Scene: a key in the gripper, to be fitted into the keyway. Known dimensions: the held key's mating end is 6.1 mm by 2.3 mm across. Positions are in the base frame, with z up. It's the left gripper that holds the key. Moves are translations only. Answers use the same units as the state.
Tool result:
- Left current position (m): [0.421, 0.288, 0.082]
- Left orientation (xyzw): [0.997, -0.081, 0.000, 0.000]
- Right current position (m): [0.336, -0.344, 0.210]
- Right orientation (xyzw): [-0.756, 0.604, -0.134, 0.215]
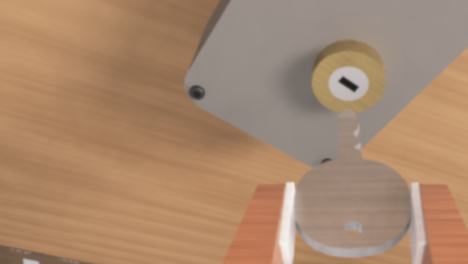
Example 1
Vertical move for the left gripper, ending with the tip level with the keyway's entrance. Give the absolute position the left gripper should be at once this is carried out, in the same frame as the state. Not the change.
[0.421, 0.288, 0.068]
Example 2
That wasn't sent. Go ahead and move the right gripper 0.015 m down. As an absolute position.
[0.336, -0.344, 0.195]
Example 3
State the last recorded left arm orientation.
[0.997, -0.081, 0.000, 0.000]
